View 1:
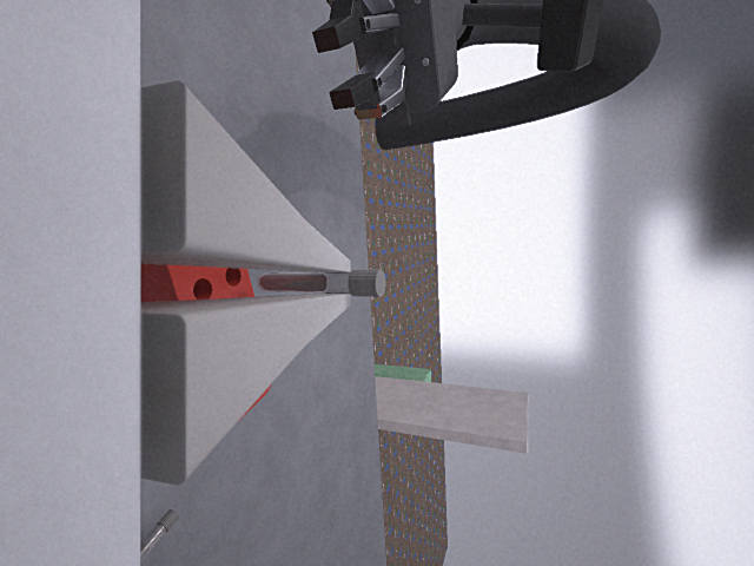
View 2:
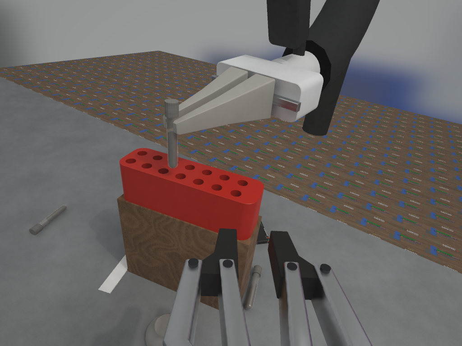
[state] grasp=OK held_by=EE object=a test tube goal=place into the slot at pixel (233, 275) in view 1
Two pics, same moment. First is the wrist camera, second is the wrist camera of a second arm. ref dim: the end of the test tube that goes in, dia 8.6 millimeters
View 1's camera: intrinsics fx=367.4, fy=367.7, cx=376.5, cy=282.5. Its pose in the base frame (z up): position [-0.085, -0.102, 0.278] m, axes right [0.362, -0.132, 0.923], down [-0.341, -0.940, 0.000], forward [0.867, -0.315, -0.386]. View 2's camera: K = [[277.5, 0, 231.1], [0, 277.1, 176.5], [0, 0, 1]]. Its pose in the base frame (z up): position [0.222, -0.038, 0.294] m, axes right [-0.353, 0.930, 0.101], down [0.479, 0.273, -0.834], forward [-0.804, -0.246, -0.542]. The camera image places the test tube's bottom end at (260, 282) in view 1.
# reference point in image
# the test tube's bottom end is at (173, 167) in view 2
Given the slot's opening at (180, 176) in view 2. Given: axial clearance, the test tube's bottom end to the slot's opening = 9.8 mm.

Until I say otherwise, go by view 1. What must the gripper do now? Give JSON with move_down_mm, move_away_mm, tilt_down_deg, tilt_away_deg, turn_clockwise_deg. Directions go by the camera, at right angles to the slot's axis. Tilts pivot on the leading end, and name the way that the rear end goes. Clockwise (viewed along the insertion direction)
{"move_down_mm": -3.0, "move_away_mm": -6.0, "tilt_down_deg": 0, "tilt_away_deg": 0, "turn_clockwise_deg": 0}
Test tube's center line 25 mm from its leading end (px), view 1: (306, 282)
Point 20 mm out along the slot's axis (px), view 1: (269, 275)
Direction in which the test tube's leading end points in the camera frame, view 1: [-0.92, -0.01, 0.39]
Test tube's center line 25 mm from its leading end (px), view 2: (172, 142)
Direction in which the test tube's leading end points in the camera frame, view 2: [-0.10, 0.84, 0.54]
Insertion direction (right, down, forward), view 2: [-0.10, 0.83, 0.54]
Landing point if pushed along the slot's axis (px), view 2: (173, 177)
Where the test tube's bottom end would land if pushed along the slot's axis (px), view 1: (243, 282)
